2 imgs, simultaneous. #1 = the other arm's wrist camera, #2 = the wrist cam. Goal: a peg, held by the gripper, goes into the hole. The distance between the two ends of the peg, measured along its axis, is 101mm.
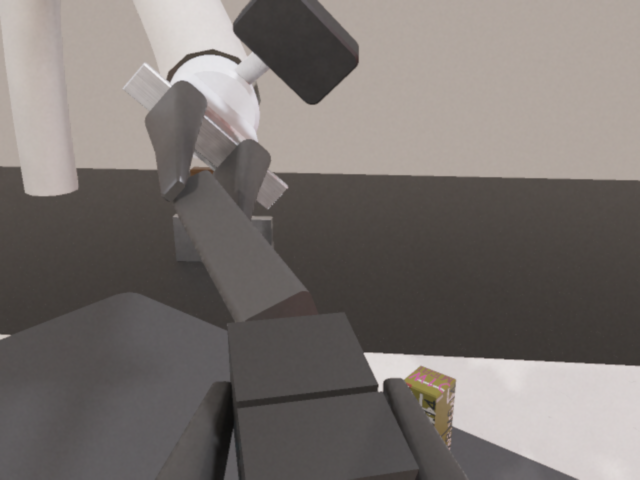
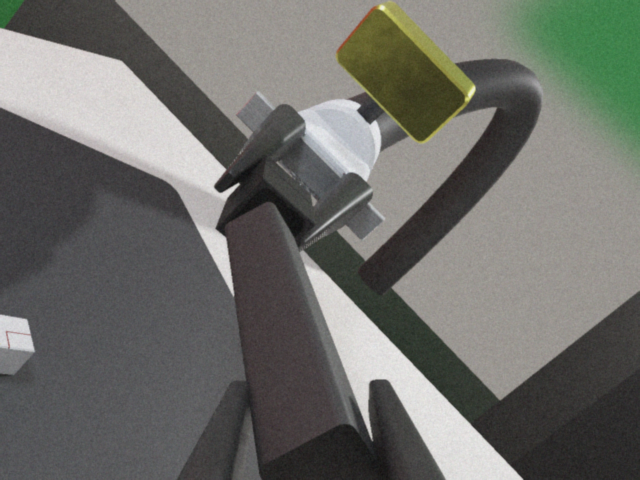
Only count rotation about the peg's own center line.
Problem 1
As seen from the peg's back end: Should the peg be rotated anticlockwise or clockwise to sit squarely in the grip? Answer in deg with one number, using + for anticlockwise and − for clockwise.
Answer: -26

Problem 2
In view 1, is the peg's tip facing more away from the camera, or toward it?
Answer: toward
